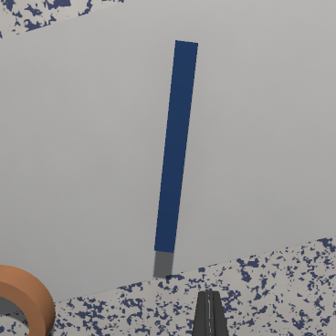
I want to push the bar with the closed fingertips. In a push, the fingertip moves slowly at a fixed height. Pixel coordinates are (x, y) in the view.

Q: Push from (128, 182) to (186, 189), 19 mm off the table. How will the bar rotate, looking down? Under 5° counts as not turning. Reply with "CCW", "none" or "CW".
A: CCW
